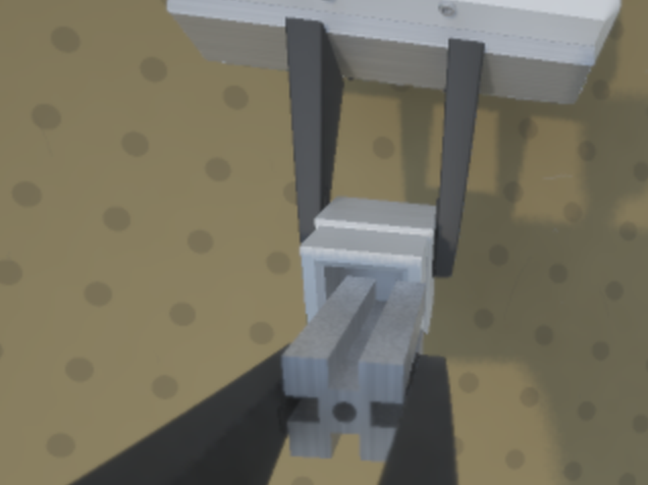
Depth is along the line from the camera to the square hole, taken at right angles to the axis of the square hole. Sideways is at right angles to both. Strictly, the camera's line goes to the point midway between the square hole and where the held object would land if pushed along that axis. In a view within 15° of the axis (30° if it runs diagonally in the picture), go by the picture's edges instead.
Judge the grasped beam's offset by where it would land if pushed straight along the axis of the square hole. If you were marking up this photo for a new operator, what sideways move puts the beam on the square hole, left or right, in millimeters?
Left, 6 mm
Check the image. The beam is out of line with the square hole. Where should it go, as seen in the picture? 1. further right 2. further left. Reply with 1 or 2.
2
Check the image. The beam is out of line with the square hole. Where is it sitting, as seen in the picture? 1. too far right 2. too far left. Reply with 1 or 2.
1
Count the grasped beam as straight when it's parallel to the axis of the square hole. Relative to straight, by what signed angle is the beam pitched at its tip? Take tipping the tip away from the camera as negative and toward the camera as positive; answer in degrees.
-4°
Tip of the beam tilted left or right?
Right
